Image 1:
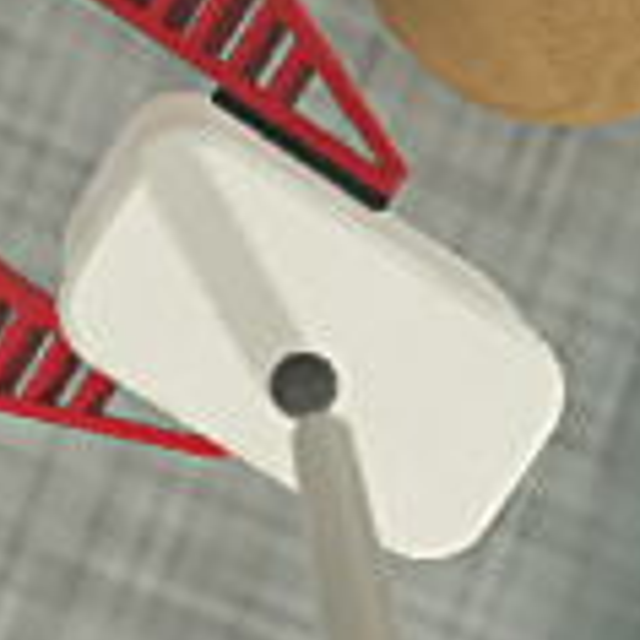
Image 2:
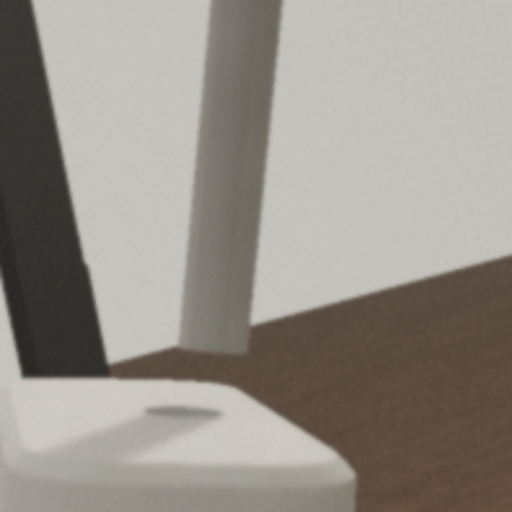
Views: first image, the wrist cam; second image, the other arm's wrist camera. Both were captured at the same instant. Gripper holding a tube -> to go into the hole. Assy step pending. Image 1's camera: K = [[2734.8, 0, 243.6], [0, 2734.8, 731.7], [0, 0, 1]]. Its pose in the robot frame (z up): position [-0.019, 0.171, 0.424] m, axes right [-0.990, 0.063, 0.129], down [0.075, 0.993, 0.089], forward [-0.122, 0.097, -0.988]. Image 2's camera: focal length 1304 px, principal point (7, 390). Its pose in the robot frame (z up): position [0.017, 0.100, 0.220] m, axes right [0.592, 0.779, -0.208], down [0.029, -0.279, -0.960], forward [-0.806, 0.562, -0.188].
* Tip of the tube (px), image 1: (322, 442)
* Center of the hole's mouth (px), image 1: (304, 386)
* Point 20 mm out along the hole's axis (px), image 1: (321, 437)
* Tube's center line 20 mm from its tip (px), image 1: (336, 512)
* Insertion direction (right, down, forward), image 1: [-0.05, -0.31, 0.95]
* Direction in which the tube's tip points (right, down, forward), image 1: [-0.03, -0.36, 0.93]
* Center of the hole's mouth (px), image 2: (183, 412)
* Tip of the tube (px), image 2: (212, 349)
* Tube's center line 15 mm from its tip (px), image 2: (231, 150)
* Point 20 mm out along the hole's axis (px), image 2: (195, 138)
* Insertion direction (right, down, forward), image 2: [-0.03, 0.99, 0.13]
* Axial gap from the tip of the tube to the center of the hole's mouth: 4.4 mm
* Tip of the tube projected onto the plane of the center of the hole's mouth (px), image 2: (209, 406)
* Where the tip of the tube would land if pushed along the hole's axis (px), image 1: (318, 431)
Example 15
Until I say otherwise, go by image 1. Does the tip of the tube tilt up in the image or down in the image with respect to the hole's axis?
Up
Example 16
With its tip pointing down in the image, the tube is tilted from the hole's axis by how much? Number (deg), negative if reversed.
-3
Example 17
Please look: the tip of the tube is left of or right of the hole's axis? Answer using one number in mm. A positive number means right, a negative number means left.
+1.2
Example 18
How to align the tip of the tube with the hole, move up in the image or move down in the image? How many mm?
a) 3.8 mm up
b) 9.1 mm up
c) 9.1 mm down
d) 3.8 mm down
a
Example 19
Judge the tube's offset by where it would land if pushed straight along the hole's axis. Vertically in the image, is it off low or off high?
Low
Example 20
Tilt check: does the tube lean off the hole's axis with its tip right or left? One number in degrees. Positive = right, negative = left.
+1
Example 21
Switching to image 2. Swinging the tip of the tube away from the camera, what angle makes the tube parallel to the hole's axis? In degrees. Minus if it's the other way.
+1
